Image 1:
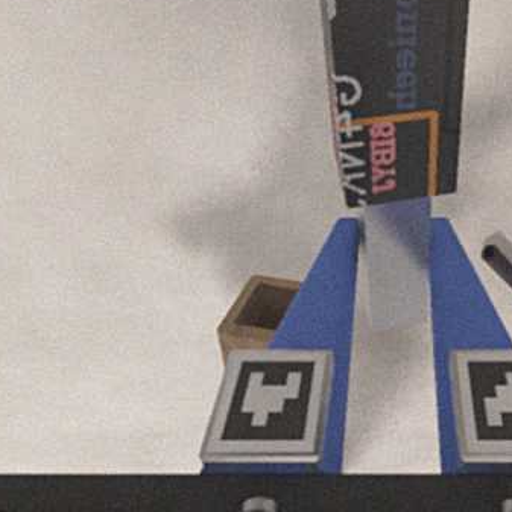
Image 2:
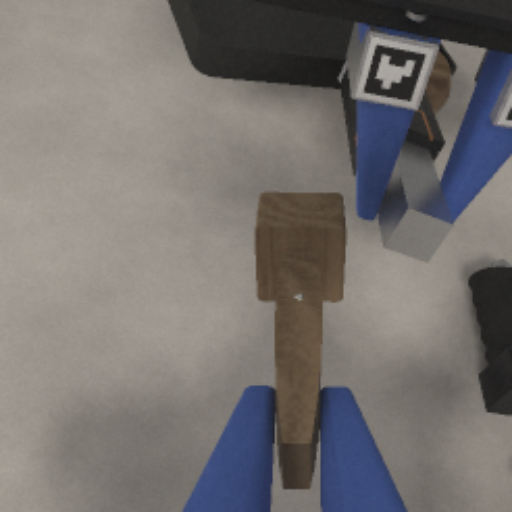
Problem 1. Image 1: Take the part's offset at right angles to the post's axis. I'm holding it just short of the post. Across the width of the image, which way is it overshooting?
To the left.
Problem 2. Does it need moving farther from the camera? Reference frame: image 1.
No.
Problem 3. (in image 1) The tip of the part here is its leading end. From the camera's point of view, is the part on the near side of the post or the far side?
The far side.
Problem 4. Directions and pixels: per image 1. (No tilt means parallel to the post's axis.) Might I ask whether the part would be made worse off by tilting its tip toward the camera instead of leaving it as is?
No
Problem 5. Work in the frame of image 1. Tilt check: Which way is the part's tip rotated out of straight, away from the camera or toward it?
The tip is rotated 4° away from the camera.
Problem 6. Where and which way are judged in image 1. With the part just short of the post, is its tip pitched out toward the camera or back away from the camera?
Back away from the camera
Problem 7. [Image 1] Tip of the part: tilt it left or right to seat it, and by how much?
Left by 3°
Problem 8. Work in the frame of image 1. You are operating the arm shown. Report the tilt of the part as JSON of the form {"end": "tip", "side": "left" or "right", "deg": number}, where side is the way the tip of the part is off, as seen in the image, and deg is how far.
{"end": "tip", "side": "right", "deg": 3}
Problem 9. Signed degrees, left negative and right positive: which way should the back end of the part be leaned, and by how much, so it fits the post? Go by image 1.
+3°
